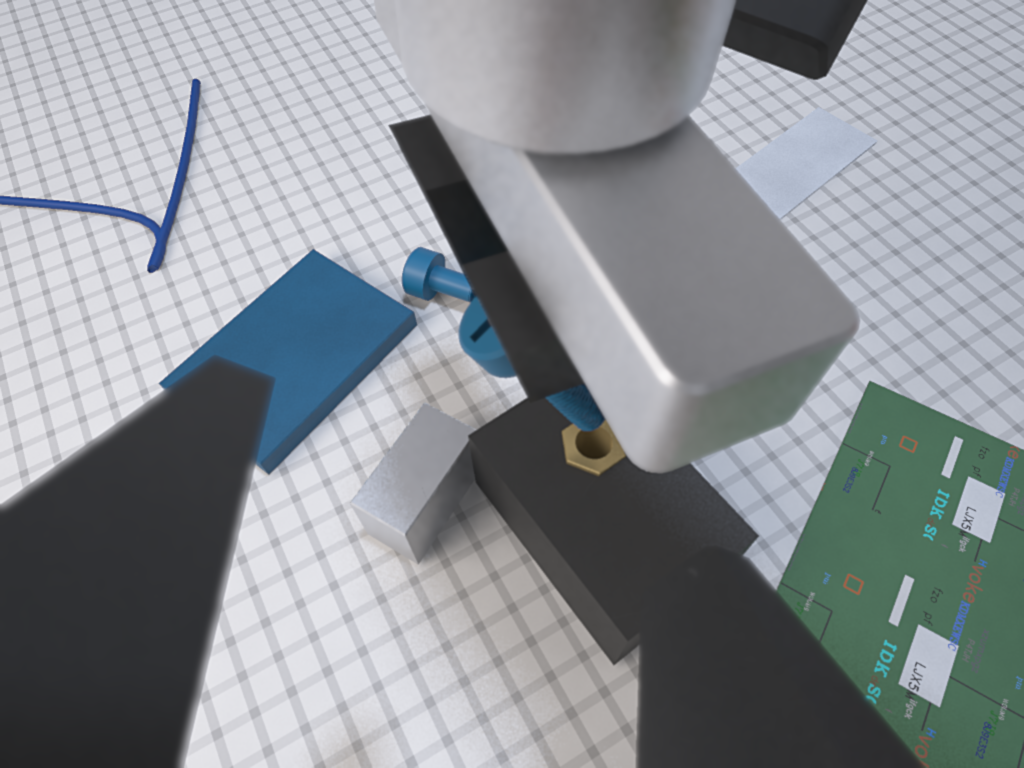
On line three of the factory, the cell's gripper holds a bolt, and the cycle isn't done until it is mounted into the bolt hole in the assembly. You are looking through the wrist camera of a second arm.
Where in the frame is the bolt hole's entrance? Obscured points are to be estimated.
(593, 442)
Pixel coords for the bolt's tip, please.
(590, 414)
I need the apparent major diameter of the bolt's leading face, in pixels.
36
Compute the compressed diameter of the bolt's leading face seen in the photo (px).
30
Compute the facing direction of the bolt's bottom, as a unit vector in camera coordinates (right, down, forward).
[0.49, 0.43, 0.76]
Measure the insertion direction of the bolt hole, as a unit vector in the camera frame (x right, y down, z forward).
[0.03, 0.51, 0.86]
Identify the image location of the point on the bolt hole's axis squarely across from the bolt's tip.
(598, 413)
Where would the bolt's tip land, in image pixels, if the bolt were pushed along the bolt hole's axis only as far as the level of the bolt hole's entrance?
(586, 443)
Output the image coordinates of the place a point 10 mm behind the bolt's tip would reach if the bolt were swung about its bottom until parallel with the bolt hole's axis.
(593, 399)
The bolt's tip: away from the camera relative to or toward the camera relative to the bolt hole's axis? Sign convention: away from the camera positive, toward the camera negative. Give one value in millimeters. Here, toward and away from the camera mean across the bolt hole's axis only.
-0.9
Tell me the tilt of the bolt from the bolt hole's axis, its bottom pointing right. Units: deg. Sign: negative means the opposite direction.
+27
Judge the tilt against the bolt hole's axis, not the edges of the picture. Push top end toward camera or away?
away
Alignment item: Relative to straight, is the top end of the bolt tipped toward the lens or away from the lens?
The top end is tipped 7° toward the lens.
